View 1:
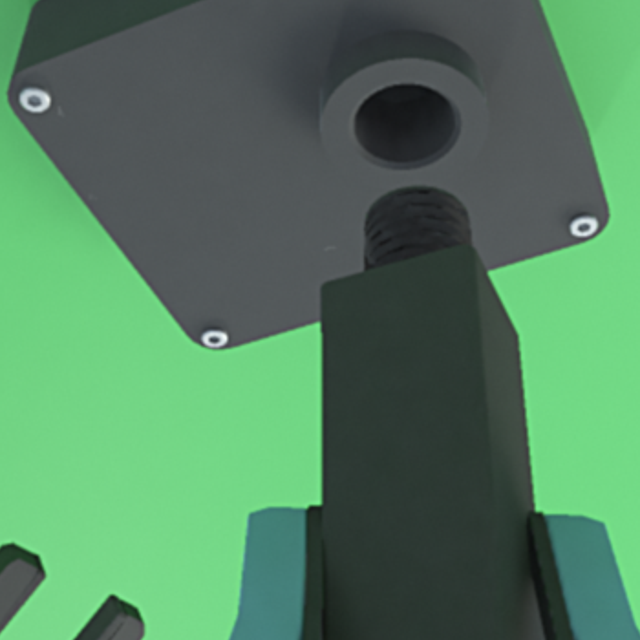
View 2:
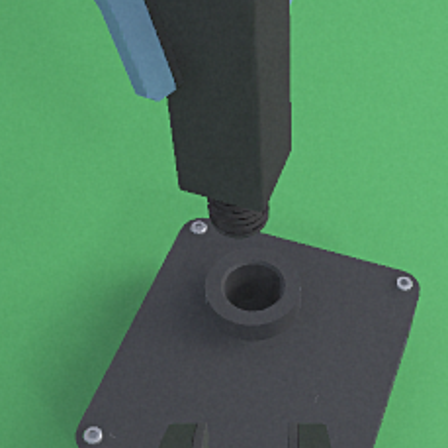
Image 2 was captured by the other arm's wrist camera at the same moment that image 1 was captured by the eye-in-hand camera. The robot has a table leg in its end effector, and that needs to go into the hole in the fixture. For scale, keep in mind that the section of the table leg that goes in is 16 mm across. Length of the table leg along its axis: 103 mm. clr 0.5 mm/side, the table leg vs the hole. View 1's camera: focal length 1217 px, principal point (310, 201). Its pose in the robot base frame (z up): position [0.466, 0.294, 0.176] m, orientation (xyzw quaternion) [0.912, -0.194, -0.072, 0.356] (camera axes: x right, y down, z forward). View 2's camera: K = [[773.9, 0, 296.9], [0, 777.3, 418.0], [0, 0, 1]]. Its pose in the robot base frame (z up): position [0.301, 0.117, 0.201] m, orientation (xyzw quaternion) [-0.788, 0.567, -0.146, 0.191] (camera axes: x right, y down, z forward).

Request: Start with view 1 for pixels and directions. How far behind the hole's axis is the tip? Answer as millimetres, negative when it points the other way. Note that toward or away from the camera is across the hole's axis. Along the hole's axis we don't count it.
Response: -3.6
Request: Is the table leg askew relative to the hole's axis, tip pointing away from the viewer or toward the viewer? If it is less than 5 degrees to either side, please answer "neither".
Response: neither
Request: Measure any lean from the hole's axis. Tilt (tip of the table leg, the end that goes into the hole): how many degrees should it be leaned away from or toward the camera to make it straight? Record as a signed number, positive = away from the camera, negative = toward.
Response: 2°
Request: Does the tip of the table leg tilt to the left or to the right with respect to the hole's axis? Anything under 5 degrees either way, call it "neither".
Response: neither
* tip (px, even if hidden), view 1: (416, 221)
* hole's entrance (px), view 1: (404, 127)
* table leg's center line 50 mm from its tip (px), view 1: (432, 522)
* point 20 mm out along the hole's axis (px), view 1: (412, 209)
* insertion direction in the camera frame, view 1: [-0.01, -0.68, 0.74]
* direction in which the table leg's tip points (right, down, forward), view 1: [0.02, -0.70, 0.71]
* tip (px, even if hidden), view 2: (239, 215)
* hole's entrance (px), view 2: (252, 285)
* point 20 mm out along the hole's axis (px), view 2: (250, 239)
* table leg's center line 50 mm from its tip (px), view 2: (227, 53)
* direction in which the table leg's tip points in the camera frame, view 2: [-0.02, 0.42, 0.91]
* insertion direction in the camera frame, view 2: [-0.01, 0.47, 0.88]
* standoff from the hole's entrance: 26.2 mm
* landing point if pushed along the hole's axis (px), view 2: (243, 278)
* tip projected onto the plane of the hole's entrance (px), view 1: (405, 110)
